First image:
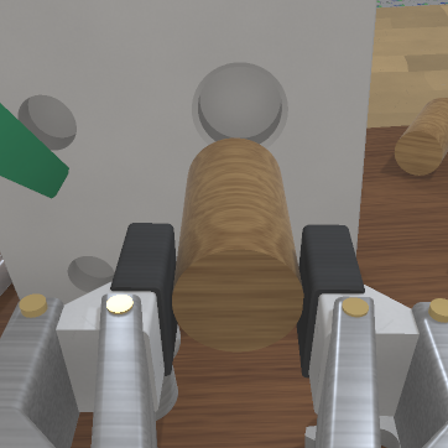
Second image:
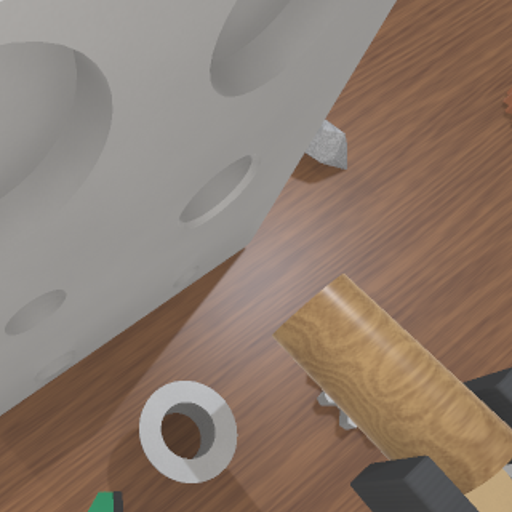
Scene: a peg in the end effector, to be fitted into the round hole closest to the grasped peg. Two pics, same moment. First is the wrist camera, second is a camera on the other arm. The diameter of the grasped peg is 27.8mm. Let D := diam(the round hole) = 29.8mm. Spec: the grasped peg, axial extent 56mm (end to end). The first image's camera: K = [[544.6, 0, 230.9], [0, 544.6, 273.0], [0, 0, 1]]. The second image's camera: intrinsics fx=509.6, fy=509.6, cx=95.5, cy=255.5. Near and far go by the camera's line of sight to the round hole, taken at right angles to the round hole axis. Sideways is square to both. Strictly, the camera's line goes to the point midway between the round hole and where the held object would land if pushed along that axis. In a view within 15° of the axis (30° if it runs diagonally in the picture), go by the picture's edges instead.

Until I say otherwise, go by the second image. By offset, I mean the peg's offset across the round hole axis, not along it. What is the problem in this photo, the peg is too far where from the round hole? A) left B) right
A
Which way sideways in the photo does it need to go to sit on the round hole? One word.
right
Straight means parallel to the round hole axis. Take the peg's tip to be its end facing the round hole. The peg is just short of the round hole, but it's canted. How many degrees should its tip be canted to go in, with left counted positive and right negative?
-3°
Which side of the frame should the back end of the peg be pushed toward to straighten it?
Left
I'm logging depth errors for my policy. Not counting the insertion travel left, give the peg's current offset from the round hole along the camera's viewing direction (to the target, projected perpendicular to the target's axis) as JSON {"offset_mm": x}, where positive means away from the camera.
{"offset_mm": 3.5}
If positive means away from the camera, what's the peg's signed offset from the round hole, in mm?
+3.5 mm
